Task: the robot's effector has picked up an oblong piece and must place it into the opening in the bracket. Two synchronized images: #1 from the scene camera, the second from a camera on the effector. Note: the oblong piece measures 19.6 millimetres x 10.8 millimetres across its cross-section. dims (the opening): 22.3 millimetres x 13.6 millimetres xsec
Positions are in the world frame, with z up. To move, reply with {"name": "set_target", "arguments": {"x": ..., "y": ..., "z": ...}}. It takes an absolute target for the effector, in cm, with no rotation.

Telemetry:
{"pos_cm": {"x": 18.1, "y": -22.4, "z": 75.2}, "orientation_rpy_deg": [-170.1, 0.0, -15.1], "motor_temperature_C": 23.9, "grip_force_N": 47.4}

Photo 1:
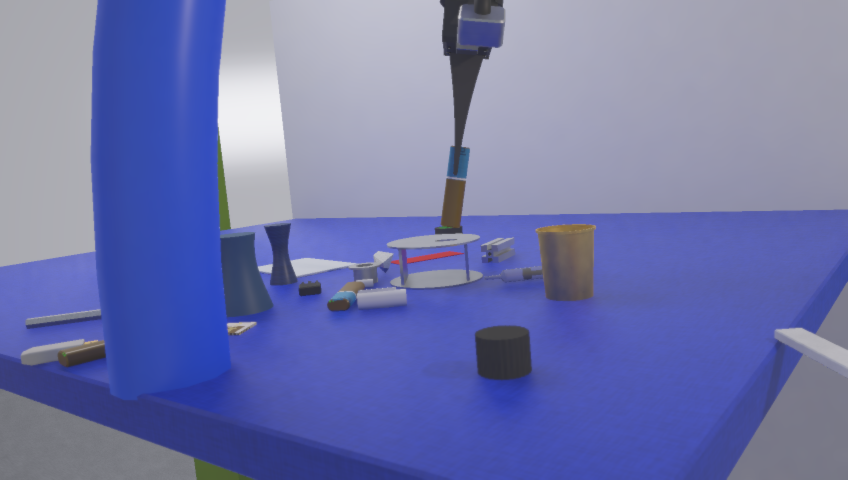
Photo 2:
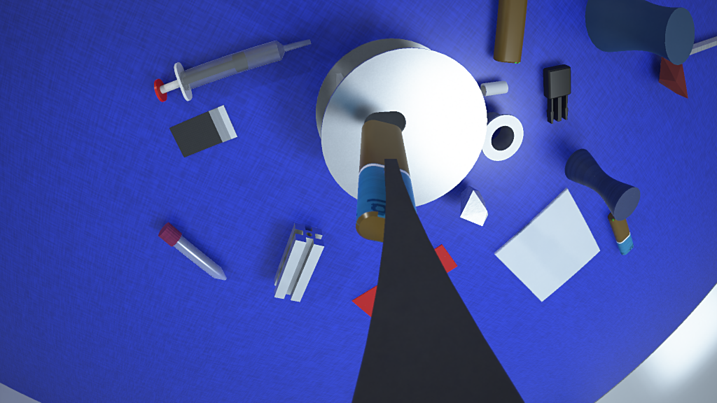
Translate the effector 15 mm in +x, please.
{"name": "set_target", "arguments": {"x": 19.6, "y": -22.4, "z": 75.2}}
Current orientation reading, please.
[-170.1, 0.0, -15.1]
